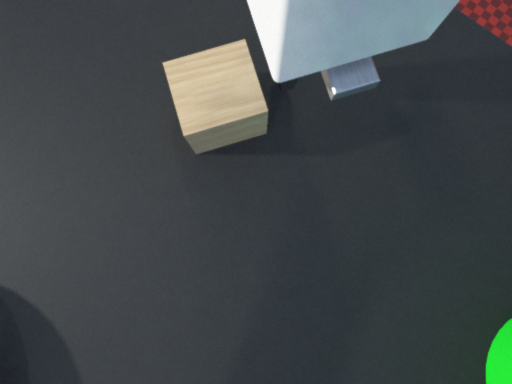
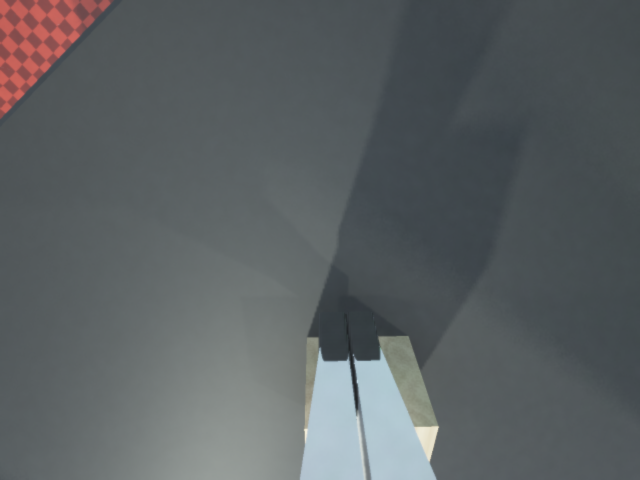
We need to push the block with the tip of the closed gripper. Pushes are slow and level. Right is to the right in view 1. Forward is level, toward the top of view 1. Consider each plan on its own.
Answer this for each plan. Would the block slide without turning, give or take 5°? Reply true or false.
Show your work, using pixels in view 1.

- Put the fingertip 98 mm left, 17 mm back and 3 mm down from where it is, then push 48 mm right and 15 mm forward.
Center of mass: (218, 100)
Path: (121, 106) to (200, 82)
Looking along the push, its line passes 19 mm left of the center of mass.
Pushing on the left turns it clockwise.
Answer: false

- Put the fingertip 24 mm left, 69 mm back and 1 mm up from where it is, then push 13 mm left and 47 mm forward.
Center of mass: (218, 100)
Path: (242, 189) to (221, 109)
The line of the push goes through the center of mass.
That leaves almost no lever to turn it.
Answer: true

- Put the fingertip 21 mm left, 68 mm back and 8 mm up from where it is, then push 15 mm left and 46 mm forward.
Center of mass: (218, 100)
Path: (248, 186) to (221, 106)
The line of the push goes through the center of mass.
That leaves almost no lever to turn it.
Answer: true

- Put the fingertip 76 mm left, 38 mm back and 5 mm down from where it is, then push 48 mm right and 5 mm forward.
Center of mass: (218, 100)
Path: (156, 140) to (236, 132)
Looking along the push, its line passes 15 mm right of the center of mass.
Pushing on the right turns it counterclockwise.
Answer: false

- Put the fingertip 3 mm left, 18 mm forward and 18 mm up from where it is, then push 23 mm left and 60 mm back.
Center of mass: (218, 100)
Path: (279, 31) to (237, 135)
Looking along the push, its line passes 19 mm left of the center of mass.
Pushing on the left turns it clockwise.
Answer: false

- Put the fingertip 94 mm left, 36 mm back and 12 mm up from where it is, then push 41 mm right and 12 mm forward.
Center of mass: (218, 100)
Path: (114, 128) to (188, 107)
The line of the push goes through the center of mass.
That leaves almost no lever to turn it.
Answer: true

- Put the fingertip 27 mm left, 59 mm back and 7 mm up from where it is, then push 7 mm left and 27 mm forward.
Center of mass: (218, 100)
Path: (236, 171) to (224, 124)
The line of the push goes through the center of mass.
That leaves almost no lever to turn it.
Answer: true

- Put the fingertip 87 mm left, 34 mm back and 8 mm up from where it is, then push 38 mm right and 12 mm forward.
Center of mass: (218, 100)
Path: (131, 126) to (198, 106)
The line of the push goes through the center of mass.
That leaves almost no lever to turn it.
Answer: true
